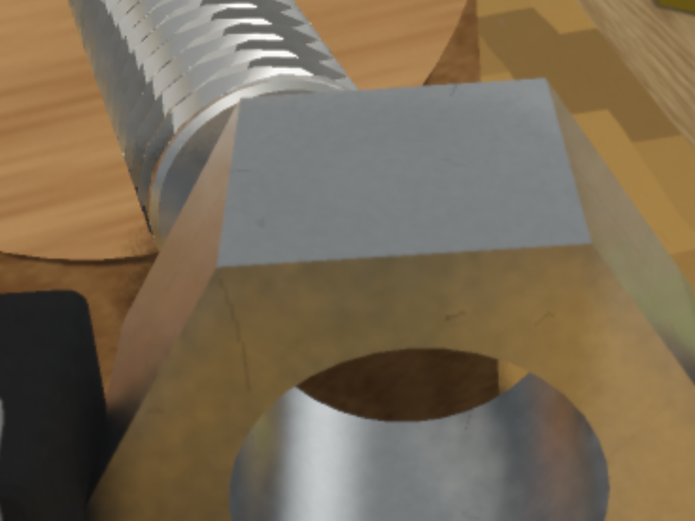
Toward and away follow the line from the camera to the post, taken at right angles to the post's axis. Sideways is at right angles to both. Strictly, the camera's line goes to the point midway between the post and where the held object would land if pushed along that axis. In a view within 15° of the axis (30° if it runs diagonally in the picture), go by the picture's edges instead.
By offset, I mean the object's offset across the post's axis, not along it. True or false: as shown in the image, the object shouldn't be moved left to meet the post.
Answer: False
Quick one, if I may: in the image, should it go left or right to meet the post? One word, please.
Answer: left
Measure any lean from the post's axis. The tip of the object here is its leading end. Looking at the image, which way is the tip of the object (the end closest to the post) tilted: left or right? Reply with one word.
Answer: right
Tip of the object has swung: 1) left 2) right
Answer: 2
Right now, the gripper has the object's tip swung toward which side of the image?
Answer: Right
